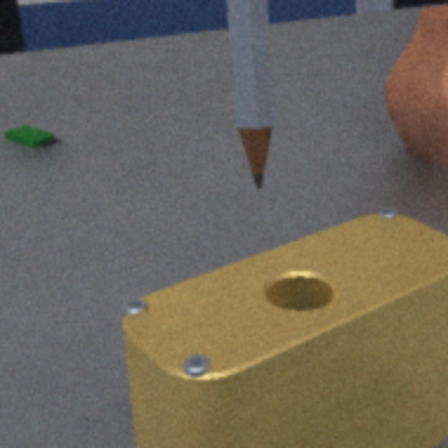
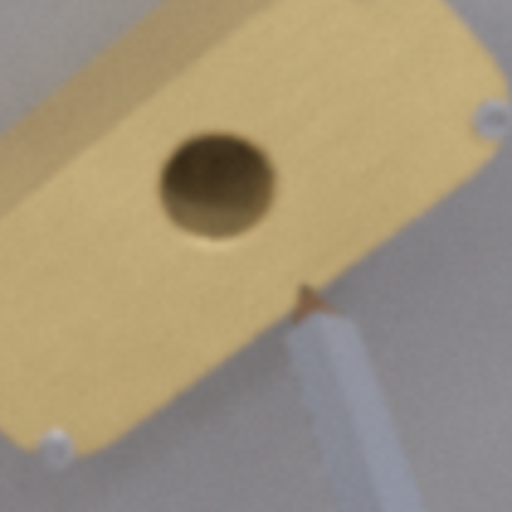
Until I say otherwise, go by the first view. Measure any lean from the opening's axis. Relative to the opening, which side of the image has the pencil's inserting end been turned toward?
Right

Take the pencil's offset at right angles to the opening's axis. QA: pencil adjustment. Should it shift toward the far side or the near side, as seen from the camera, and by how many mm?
Near side, 6.5 mm

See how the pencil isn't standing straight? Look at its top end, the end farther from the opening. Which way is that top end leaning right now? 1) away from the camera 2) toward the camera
1

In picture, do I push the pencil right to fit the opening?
Yes
